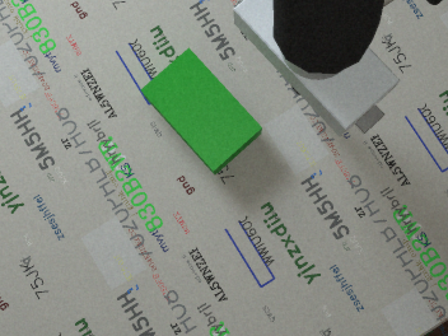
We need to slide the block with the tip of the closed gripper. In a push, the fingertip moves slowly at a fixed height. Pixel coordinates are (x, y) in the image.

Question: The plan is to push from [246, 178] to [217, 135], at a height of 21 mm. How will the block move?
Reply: It slides along with almost no turn.
